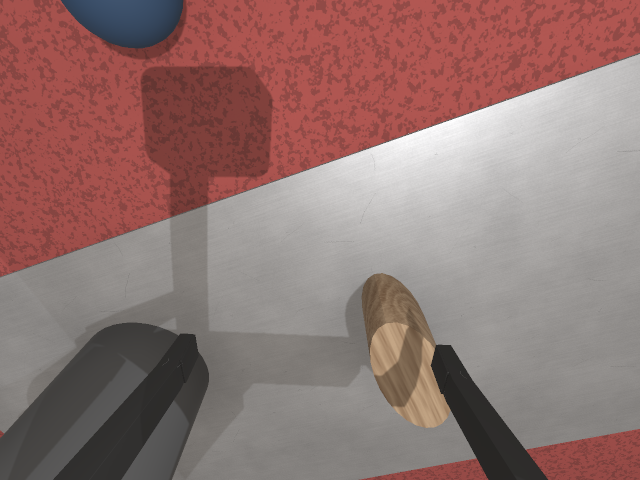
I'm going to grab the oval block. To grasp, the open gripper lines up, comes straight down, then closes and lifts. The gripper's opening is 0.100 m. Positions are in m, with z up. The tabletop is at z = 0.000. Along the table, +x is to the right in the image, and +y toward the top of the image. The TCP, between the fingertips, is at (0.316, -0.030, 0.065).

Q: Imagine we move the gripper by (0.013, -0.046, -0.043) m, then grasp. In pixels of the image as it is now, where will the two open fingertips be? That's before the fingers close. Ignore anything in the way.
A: (256, 350) and (422, 357)

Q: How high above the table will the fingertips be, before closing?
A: 0.022 m

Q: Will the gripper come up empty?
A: Yes
